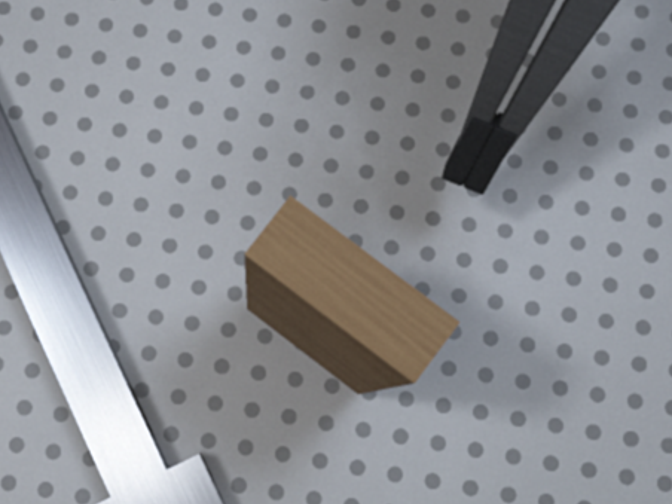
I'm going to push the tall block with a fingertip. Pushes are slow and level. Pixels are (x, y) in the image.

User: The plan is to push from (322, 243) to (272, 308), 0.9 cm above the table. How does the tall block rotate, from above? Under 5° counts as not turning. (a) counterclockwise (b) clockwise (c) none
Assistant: a
